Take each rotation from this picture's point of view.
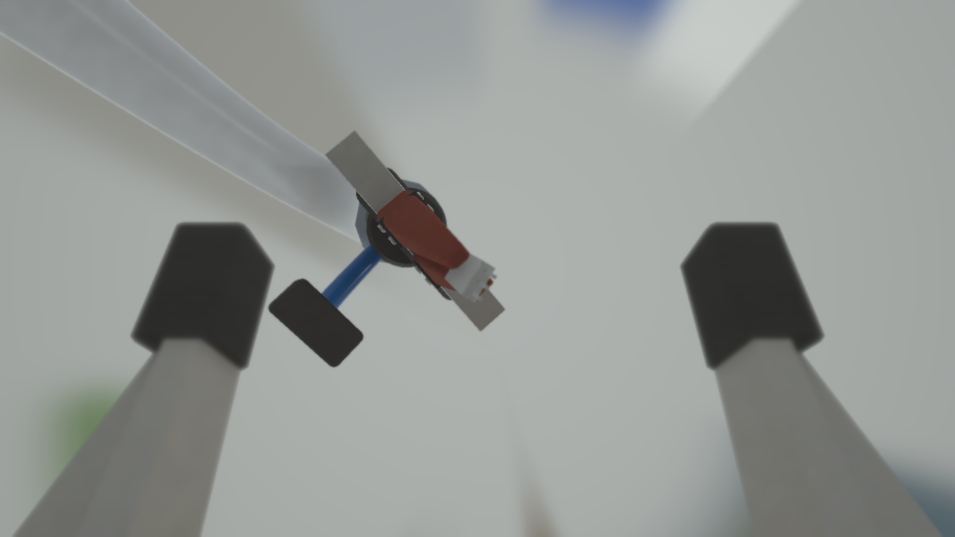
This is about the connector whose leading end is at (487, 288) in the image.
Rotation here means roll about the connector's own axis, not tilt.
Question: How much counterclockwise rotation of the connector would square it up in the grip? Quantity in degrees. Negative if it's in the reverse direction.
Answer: -17.4
